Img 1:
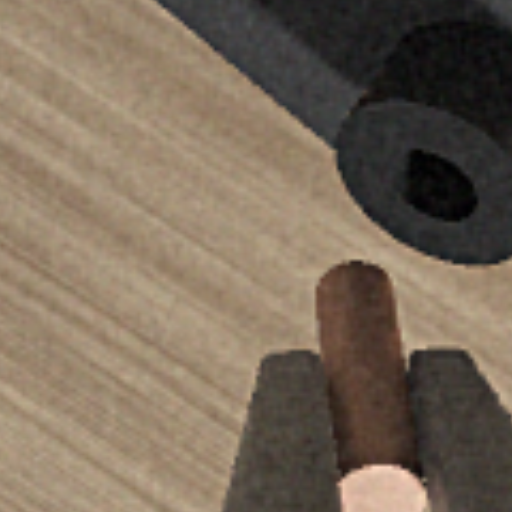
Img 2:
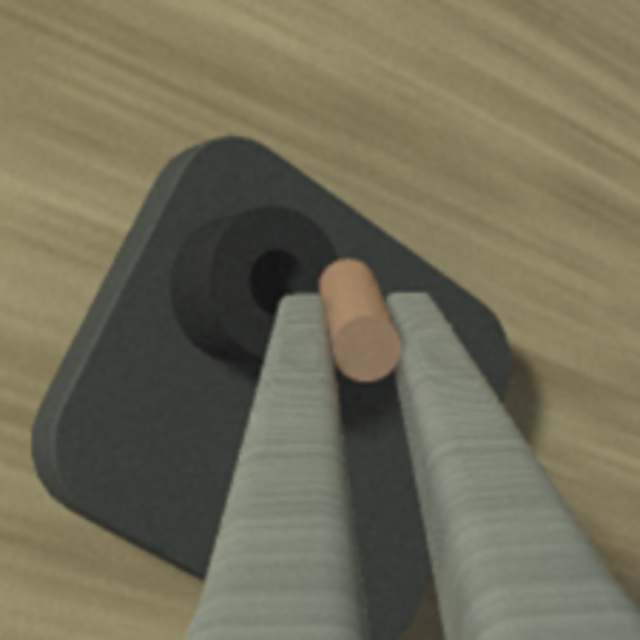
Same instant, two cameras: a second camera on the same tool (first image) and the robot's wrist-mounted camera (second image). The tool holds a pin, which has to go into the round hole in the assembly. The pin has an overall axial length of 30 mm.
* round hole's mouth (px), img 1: (433, 186)

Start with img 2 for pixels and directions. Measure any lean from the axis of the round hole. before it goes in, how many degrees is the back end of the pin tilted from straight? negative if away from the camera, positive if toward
+32°

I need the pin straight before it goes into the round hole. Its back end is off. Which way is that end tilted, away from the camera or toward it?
Toward the camera.
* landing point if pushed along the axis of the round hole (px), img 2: (280, 297)
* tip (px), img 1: (354, 293)
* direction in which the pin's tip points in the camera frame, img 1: [0.00, -0.58, 0.82]

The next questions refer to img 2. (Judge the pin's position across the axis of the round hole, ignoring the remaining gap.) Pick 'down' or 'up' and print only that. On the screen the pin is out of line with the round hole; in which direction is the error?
down

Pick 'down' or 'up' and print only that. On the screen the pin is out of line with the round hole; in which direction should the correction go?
up
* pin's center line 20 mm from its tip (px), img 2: (359, 325)
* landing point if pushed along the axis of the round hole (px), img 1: (432, 171)
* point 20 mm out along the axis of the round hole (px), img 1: (345, 324)
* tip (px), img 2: (347, 287)
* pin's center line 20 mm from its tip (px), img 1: (370, 423)
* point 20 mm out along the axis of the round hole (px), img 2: (355, 269)
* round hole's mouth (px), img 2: (278, 282)

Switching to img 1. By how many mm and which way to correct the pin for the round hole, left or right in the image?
0.8 mm right

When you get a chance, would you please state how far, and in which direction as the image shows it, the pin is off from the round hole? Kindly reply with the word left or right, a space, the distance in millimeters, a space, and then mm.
left 0.8 mm
